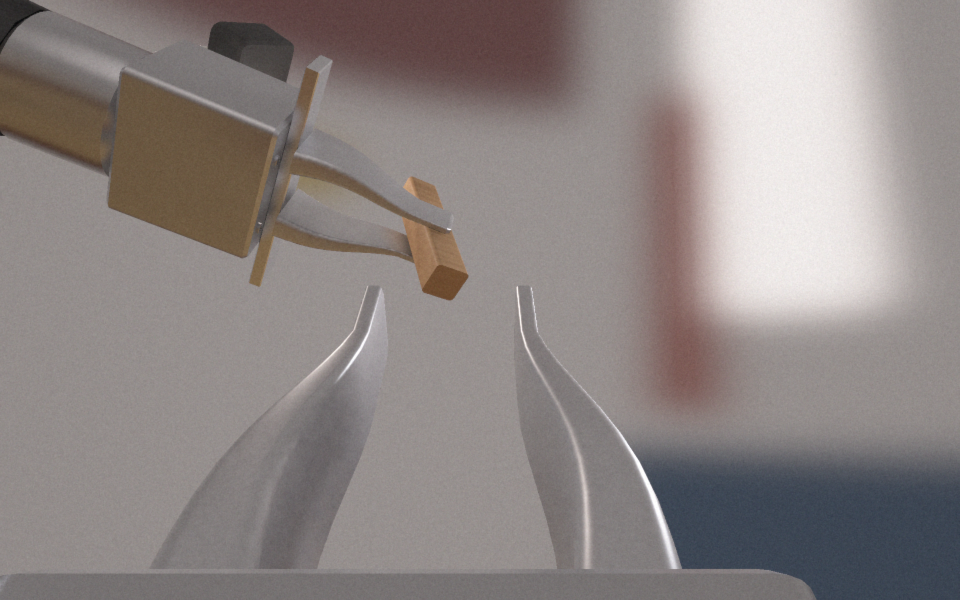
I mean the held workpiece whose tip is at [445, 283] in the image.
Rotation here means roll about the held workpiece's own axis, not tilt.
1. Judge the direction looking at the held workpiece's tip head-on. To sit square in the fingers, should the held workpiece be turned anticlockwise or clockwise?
Anticlockwise
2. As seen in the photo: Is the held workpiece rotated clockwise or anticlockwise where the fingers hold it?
Clockwise
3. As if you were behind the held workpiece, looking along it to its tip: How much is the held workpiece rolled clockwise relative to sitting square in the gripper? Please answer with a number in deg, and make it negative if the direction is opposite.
-9
